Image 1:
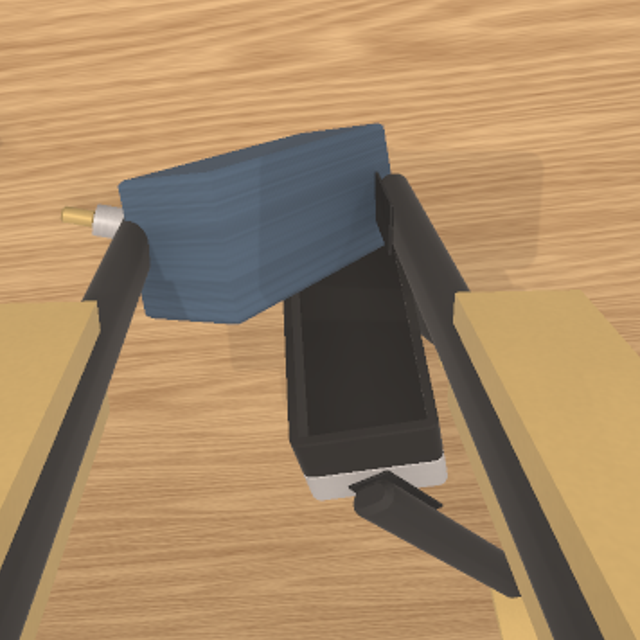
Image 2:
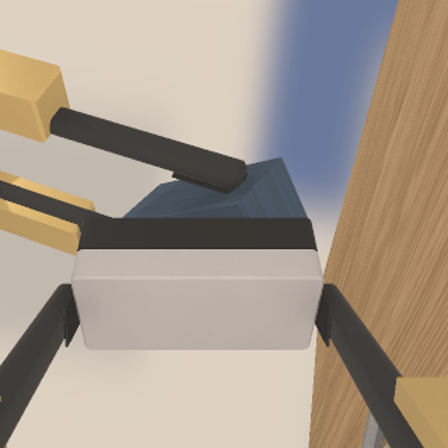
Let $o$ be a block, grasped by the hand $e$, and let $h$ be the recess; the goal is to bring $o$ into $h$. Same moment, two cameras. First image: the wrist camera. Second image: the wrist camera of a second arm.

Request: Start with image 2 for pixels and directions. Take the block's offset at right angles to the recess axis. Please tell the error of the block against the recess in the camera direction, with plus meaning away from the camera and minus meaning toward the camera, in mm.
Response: +10.2 mm

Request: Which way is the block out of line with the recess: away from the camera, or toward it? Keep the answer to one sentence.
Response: It is out of line away from the camera.

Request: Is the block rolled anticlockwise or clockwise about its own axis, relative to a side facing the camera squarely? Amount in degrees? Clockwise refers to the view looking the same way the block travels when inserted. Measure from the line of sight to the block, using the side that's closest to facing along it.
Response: 26° anticlockwise

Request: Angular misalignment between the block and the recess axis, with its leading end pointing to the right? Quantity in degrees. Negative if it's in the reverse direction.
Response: -33

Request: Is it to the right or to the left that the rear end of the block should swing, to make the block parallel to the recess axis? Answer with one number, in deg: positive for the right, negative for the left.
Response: -33

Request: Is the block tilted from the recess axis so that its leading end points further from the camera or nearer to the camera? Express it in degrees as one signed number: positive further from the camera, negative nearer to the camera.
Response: 2

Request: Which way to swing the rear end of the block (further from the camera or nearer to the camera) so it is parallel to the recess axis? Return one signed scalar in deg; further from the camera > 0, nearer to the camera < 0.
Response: 2

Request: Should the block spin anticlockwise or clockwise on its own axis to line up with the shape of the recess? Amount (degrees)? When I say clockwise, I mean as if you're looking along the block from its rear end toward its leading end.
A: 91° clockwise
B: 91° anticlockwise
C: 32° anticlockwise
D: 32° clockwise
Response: C

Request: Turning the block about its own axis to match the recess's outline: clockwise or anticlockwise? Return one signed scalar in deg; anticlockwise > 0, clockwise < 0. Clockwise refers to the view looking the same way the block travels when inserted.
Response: 32
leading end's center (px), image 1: (285, 274)
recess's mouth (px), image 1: (347, 308)
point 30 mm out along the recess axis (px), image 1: (322, 214)
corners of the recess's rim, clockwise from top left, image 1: (287, 226), (386, 207), (427, 418), (298, 437)
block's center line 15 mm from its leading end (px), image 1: (272, 203)
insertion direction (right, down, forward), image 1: [0.23, 0.70, 0.67]
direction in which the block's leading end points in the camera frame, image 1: [0.18, 0.97, 0.16]
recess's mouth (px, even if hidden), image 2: (197, 255)
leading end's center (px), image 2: (188, 241)
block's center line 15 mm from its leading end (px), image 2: (212, 216)
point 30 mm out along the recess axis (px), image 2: (197, 194)
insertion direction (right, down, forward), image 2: [0.00, 0.73, -0.68]
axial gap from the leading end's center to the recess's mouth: 17.9 mm
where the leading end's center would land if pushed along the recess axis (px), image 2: (187, 280)
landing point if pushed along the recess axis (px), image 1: (303, 327)
